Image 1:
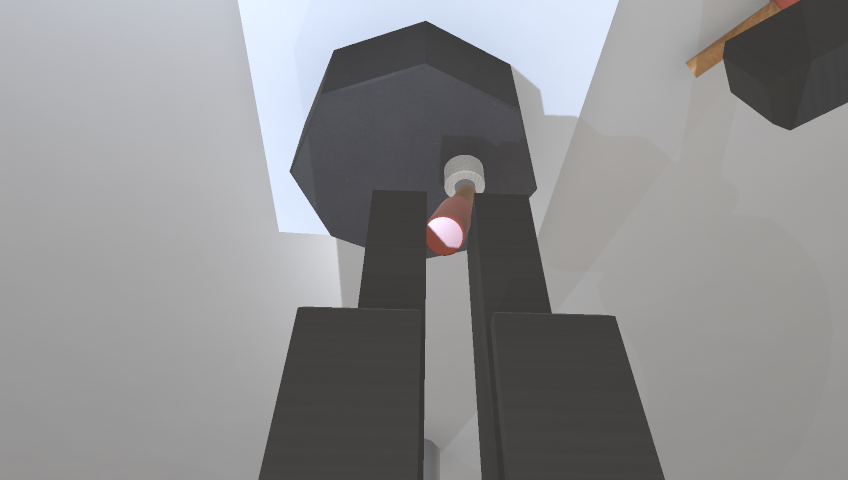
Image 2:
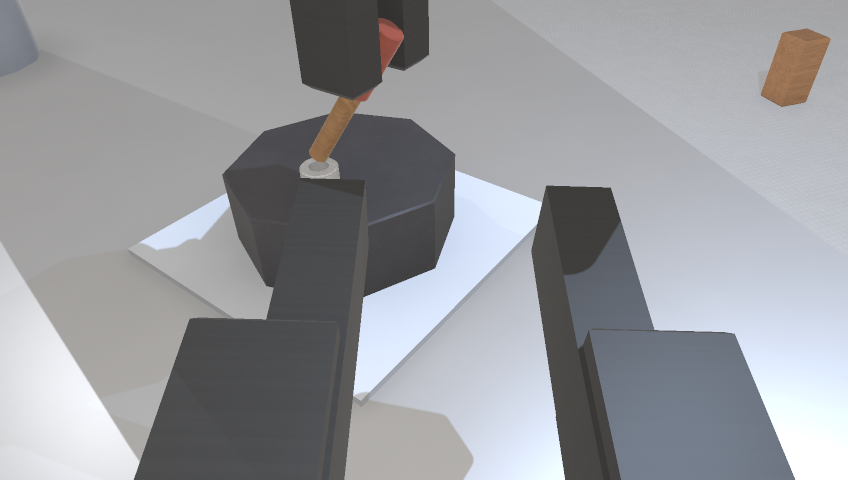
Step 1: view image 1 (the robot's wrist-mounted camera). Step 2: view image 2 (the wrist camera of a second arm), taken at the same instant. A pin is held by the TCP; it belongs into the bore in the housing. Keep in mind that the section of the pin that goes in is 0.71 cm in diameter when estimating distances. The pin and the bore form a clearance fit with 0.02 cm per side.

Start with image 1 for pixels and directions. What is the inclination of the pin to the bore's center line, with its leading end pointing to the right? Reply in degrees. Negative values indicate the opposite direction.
6
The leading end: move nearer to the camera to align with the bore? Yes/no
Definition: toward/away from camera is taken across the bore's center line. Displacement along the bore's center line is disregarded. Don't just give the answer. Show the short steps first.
Image 1: leading end at [466, 194], bore at [464, 187]
Image 2: leading end at [318, 154], bore at [318, 166]
Let g be the gap along the axis, d the offset away from image 1's camera, and s the offset to the right in image 1
s ≈ 0.4 mm
In image 1 it looks 2.7 mm out along the axis: 0.64 g + 0.77 d = 2.7
In image 2 it looks 0.4 mm across the axis (right is positive): -0.79 d - 0.62 s = 0.4
Solving: g = 5.2 mm, d = -0.8 mm
Answer: no
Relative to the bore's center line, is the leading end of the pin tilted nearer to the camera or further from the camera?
further
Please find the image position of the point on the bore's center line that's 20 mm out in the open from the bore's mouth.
[467, 226]
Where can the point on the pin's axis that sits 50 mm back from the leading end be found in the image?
[447, 229]
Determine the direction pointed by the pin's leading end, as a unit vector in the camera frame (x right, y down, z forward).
[0.18, -0.26, 0.95]
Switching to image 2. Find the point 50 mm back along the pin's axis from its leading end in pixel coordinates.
[380, 45]
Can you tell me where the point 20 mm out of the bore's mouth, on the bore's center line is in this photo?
[311, 116]
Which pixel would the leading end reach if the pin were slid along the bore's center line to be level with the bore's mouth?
[320, 167]
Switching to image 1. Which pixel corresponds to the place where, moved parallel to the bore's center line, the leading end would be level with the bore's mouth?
[465, 185]
